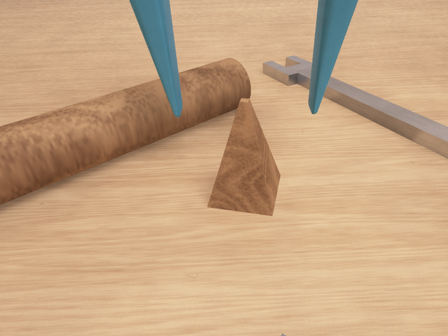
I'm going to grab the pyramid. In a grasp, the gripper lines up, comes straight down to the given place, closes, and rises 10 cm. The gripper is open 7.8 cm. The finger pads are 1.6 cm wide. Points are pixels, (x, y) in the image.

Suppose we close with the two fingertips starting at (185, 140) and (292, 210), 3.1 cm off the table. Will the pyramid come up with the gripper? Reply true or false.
false
